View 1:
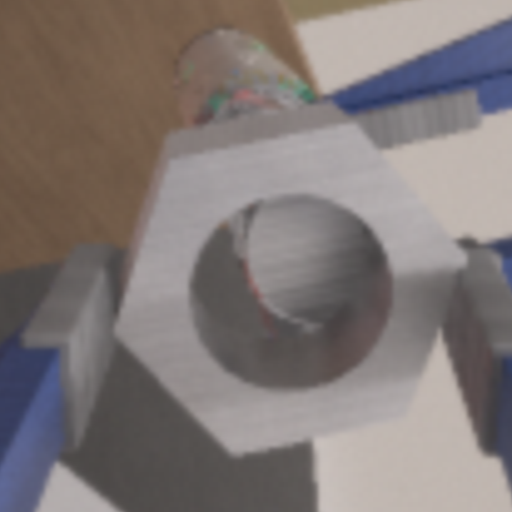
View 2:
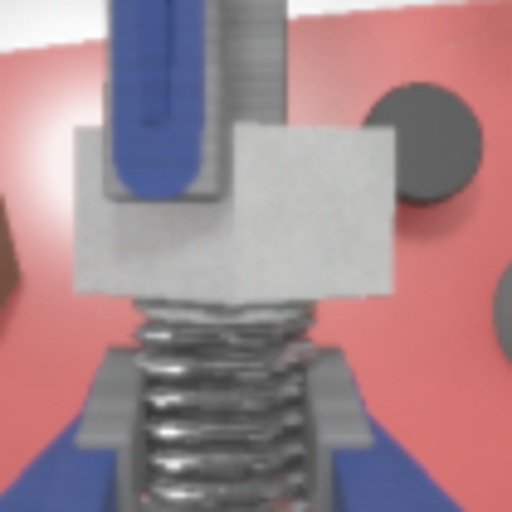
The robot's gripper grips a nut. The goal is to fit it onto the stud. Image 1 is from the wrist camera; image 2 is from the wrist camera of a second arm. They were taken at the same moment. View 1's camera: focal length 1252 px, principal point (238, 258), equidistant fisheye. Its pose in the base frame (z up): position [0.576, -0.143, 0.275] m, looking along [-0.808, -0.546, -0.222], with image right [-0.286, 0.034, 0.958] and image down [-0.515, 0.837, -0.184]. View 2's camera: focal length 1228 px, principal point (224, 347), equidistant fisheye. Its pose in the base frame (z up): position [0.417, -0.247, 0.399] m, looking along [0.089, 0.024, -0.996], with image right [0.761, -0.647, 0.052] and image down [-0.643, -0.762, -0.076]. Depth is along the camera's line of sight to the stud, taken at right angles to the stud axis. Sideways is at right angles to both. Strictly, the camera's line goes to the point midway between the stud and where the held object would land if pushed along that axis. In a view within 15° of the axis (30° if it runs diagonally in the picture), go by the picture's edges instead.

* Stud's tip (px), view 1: (325, 248)
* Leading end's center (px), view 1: (275, 252)
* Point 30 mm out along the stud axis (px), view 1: (363, 314)
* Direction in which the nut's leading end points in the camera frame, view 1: [-0.07, -0.25, 0.96]
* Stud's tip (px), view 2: (224, 294)
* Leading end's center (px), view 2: (231, 284)
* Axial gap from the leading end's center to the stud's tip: 0.5 mm
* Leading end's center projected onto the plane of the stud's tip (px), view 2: (231, 288)
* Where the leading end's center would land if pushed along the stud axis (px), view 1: (275, 252)
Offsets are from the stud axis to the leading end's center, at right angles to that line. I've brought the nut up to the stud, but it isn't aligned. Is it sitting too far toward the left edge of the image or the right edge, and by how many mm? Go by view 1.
The left edge, 6.4 mm
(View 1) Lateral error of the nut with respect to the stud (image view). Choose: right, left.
Left
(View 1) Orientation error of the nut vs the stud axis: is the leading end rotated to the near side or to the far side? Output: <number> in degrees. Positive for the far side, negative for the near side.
1
